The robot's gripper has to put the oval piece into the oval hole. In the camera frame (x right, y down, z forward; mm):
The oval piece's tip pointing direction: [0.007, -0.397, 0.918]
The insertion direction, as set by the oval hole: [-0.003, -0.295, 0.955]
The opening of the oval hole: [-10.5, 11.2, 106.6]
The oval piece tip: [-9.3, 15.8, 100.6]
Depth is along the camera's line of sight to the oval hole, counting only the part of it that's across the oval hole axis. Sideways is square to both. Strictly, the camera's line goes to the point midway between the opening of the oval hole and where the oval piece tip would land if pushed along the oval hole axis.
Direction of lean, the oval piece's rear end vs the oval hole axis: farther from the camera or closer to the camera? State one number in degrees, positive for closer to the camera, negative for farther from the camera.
-6
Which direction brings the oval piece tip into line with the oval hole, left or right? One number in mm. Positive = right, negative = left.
-1.7
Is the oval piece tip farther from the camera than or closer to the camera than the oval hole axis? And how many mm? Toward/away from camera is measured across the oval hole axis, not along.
2.3 mm farther
